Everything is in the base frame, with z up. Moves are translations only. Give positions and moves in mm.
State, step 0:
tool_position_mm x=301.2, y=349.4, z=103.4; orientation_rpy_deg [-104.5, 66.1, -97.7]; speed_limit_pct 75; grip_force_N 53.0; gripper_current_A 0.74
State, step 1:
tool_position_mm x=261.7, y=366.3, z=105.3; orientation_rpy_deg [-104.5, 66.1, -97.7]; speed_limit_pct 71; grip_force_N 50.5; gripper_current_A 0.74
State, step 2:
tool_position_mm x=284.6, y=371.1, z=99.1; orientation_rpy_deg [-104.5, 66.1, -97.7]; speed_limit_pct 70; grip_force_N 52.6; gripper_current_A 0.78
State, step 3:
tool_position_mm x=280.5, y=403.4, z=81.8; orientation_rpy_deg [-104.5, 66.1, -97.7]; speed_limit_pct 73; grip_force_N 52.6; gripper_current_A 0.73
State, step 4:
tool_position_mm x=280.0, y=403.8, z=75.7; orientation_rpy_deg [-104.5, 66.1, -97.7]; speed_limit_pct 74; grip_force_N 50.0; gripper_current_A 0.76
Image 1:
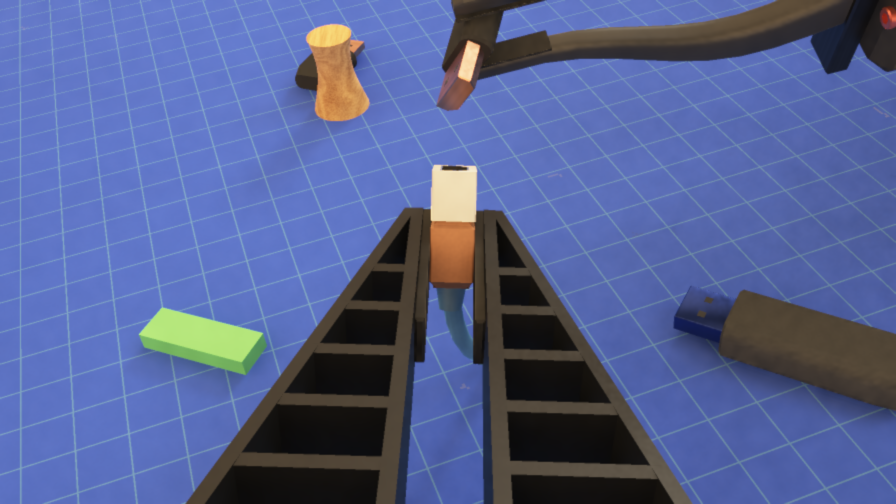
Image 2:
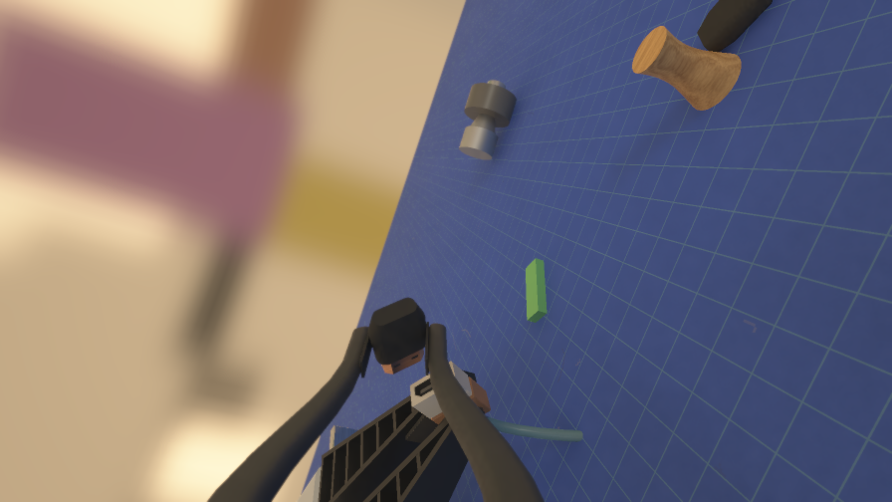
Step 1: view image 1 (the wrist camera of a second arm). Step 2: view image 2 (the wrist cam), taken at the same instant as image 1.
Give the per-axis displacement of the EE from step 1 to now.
x=18.3, y=37.5, z=-29.6
